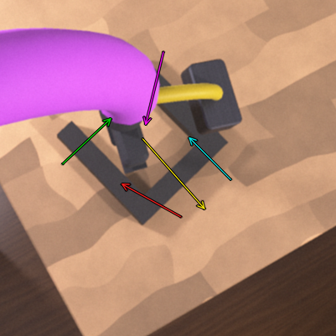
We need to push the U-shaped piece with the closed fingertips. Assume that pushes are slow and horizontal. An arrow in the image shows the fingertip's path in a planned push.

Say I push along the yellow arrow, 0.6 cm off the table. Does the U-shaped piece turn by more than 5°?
No.
